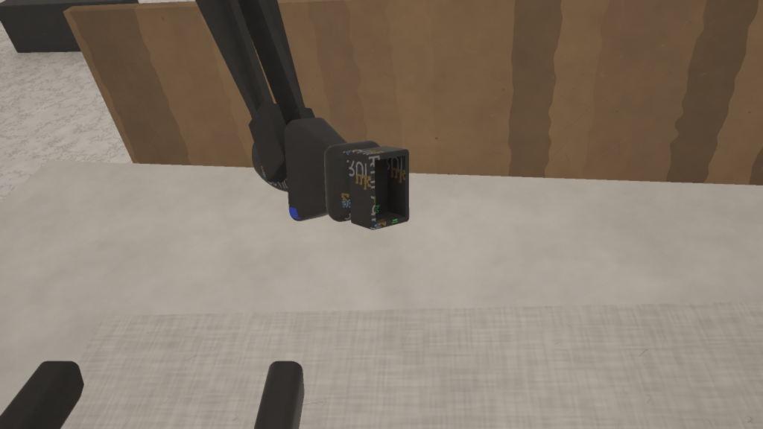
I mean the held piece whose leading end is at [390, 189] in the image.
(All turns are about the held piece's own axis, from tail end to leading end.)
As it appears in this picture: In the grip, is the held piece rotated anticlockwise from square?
Yes

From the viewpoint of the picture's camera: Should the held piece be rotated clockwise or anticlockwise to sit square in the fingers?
Clockwise

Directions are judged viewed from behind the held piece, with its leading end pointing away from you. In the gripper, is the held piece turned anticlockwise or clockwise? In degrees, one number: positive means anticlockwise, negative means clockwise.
-10.3
